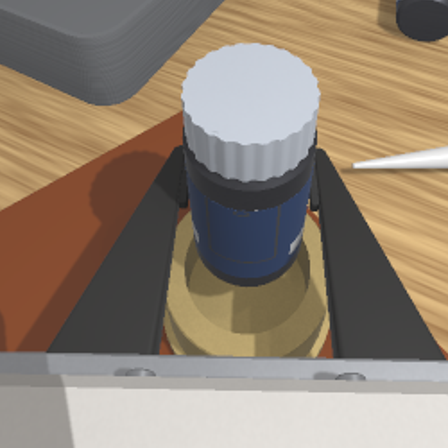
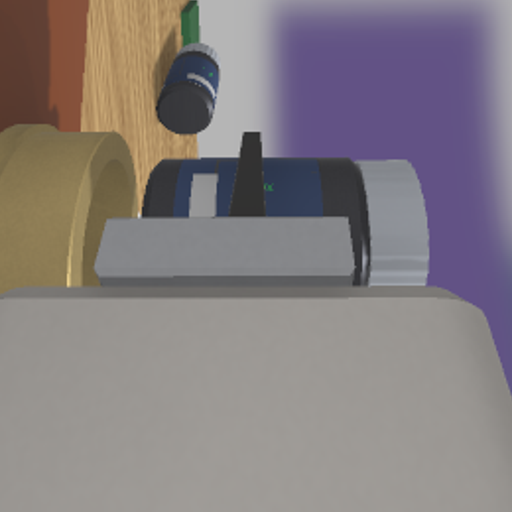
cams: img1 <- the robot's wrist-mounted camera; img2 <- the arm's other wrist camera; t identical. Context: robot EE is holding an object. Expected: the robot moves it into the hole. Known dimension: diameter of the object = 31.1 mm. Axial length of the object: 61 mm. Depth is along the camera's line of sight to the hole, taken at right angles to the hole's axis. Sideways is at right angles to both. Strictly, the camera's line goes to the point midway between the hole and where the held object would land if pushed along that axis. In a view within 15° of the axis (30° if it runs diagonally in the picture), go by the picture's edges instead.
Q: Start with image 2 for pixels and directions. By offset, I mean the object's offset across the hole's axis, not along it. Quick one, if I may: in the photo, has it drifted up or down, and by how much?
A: Up, 3.4 mm

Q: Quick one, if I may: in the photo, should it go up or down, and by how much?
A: Down, 3.4 mm

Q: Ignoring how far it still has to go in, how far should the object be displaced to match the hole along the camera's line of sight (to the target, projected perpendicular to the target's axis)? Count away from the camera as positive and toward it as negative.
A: -2.1 mm

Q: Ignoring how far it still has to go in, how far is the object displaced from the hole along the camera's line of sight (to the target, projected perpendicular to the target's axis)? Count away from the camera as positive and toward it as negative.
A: +2.1 mm

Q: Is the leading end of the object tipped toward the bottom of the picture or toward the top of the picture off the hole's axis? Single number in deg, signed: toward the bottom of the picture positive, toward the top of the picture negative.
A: 0
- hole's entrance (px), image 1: (247, 262)
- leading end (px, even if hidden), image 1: (248, 233)
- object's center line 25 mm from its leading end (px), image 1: (249, 184)
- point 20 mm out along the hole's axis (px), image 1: (248, 228)
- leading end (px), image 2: (153, 225)
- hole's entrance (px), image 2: (110, 240)
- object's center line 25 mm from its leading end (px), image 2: (258, 225)
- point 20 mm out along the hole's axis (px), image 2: (196, 240)
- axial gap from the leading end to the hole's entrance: 9.5 mm
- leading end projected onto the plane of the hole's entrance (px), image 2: (114, 225)
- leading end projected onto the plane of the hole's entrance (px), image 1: (247, 249)

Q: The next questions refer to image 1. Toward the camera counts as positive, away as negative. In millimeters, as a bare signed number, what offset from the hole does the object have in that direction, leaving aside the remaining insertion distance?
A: -4.0

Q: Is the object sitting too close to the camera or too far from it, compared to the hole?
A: Too far
